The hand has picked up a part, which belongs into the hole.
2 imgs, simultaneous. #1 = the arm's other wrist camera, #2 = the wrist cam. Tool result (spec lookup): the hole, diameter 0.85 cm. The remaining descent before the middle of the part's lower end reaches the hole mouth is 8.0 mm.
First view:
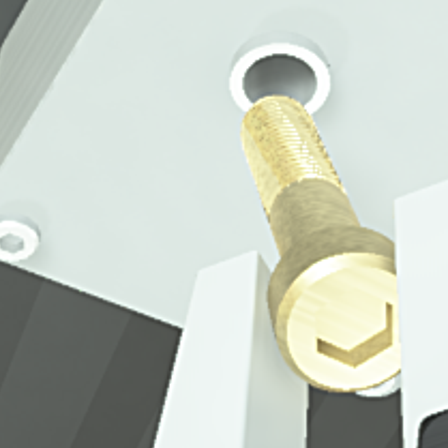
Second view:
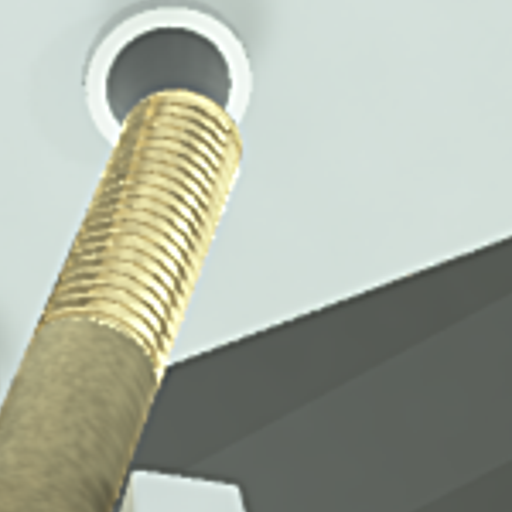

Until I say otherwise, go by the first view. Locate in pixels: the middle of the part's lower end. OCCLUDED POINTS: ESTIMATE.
[275, 128]
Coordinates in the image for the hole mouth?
[280, 84]
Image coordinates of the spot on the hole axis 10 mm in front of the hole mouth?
[281, 141]
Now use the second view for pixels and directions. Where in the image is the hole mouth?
[168, 86]
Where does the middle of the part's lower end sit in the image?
[184, 139]
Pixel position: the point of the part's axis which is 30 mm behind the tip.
[64, 436]
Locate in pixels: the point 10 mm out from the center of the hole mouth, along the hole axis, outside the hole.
[182, 144]
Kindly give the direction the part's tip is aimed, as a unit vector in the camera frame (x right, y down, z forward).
[0.28, -0.63, 0.72]
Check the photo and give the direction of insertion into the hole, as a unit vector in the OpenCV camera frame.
[-0.02, -0.49, 0.87]
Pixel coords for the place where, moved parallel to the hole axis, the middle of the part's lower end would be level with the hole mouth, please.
[173, 93]
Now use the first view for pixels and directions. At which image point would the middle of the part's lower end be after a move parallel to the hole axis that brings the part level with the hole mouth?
[274, 82]
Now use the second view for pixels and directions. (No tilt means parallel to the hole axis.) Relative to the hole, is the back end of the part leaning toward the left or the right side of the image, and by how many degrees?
Toward the left side, 20 degrees
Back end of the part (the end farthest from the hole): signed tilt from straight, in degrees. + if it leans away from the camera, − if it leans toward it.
7°
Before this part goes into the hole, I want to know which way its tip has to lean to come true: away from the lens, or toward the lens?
Away from the lens
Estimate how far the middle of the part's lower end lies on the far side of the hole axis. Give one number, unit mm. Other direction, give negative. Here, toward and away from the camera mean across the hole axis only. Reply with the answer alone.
0.6
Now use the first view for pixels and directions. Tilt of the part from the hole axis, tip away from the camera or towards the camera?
Away
